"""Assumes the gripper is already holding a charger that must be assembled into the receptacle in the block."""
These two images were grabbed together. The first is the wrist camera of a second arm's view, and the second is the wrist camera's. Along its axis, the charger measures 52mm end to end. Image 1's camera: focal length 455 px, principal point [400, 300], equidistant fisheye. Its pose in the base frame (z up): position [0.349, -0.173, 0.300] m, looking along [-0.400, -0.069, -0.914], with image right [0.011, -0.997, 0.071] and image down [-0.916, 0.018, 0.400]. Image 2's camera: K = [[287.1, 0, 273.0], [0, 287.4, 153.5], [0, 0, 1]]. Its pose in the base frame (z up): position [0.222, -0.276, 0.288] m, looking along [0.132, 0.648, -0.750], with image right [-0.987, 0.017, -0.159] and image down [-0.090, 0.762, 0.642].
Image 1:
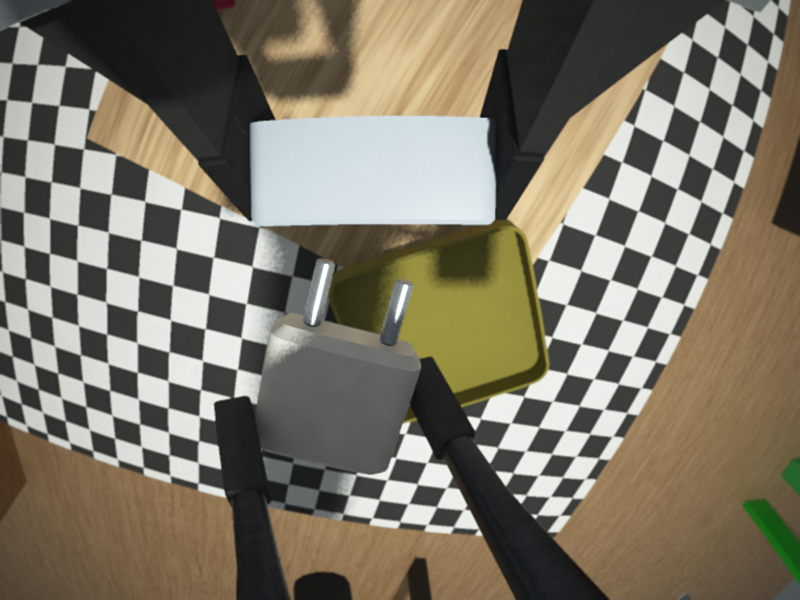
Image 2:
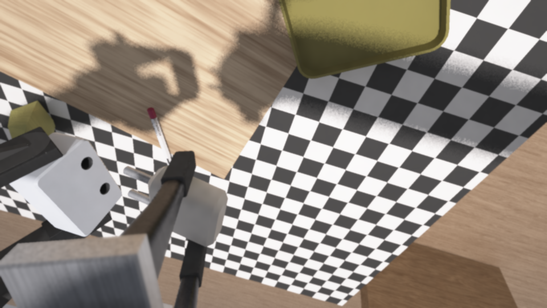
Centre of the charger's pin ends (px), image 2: [127, 181]
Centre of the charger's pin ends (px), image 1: [366, 270]
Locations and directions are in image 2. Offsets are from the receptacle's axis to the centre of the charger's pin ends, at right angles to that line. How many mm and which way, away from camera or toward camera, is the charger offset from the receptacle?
6.0 mm away from the camera.
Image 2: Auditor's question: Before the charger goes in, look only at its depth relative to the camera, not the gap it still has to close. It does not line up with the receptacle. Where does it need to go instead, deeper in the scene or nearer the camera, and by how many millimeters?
Nearer the camera, 6.0 mm
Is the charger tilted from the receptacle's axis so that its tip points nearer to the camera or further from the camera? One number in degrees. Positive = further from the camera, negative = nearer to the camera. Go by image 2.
-13
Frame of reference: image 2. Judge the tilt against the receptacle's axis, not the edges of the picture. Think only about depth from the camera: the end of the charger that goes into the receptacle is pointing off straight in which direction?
Toward the camera
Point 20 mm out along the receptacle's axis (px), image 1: [384, 303]
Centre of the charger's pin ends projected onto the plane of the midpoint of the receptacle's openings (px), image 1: [365, 213]
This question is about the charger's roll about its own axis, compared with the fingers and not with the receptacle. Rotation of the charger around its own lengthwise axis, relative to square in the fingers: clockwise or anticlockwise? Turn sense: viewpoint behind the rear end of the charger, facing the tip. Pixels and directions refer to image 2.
Anticlockwise
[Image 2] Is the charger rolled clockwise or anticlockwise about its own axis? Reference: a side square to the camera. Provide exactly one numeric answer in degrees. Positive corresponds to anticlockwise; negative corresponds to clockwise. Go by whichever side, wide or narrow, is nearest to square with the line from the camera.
-29
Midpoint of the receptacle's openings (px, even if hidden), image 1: [383, 214]
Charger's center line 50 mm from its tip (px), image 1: [320, 448]
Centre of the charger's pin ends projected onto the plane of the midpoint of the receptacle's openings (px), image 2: [106, 176]
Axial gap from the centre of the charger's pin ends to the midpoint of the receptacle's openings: 13.3 mm
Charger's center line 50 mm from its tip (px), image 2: [217, 220]
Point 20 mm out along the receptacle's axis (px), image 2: [129, 185]
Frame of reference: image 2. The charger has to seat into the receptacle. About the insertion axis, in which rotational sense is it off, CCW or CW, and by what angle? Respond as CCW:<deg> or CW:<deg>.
CW:3
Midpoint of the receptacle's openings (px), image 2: [96, 176]
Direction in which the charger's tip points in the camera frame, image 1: [0.27, -0.94, -0.23]
